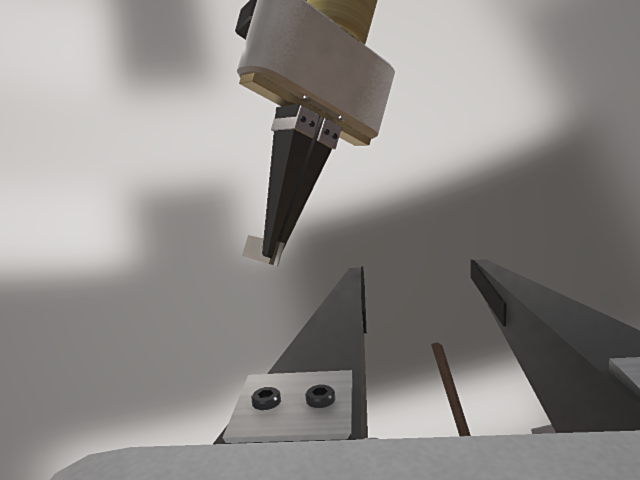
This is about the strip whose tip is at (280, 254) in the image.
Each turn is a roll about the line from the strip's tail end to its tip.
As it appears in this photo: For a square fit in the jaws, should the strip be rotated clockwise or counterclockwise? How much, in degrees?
0.7 deg counterclockwise
